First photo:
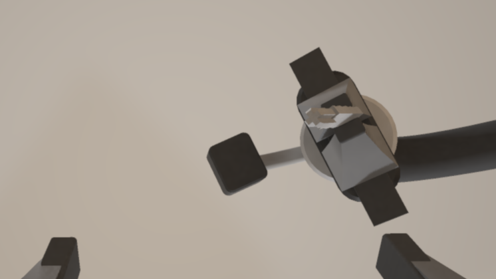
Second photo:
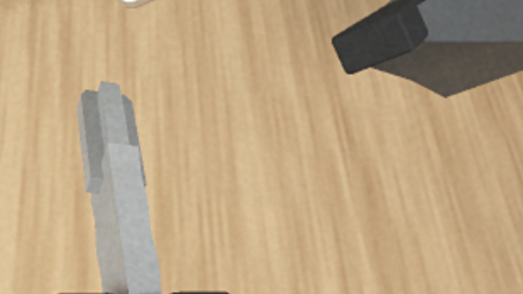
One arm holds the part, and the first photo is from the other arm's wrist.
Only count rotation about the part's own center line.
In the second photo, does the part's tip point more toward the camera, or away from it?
Away
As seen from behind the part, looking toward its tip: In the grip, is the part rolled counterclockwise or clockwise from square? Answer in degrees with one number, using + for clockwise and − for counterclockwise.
10
